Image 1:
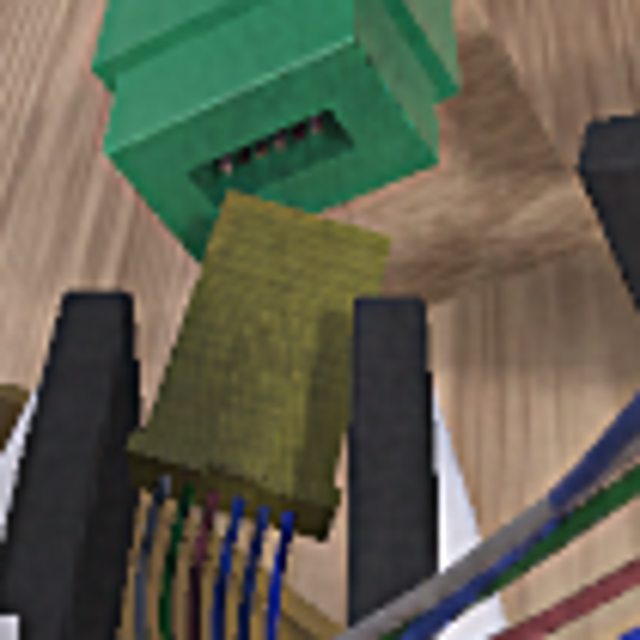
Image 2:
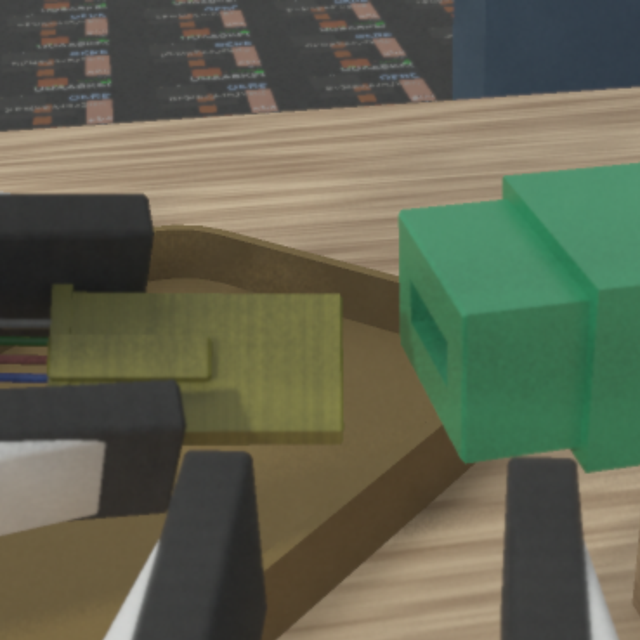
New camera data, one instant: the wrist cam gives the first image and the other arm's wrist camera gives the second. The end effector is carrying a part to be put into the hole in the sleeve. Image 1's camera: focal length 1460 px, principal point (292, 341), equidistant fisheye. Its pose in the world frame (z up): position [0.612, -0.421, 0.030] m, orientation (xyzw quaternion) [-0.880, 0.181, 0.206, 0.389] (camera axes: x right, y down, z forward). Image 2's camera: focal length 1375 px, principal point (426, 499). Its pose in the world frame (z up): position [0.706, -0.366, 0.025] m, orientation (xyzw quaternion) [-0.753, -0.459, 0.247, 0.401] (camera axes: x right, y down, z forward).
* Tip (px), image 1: (306, 227)
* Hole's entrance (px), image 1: (270, 159)
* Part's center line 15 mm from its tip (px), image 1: (269, 354)
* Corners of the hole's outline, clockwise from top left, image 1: (185, 172), (329, 108), (357, 147), (214, 208)
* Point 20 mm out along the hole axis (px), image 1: (259, 309)
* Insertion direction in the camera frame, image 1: [0.03, -0.72, 0.69]
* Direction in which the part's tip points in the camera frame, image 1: [0.21, -0.74, 0.64]
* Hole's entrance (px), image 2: (428, 331)
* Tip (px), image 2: (342, 369)
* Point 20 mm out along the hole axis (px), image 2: (241, 353)
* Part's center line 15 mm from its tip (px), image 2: (197, 369)
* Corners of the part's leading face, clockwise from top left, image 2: (342, 294), (344, 431), (343, 445), (341, 311)
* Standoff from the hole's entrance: 10.1 mm
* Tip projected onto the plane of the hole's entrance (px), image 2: (436, 358)
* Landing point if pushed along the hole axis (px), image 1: (309, 156)
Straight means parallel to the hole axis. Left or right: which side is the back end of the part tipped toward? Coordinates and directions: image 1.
Left
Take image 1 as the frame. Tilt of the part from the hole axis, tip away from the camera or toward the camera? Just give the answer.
Toward
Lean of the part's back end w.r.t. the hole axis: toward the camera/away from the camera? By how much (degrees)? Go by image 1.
3.5 degrees away
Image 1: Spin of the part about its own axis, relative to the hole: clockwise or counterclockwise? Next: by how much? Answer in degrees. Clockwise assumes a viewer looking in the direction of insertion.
40.7 degrees clockwise
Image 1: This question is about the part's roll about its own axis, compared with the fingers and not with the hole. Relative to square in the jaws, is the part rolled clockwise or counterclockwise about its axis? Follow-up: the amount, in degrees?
10.4 degrees clockwise
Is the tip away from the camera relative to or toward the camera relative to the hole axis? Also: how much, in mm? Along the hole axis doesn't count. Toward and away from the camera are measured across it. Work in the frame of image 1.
0.6 mm toward
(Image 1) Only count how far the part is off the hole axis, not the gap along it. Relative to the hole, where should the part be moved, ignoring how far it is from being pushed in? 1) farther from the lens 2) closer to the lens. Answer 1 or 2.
1
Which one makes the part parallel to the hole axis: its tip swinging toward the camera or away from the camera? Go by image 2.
Away
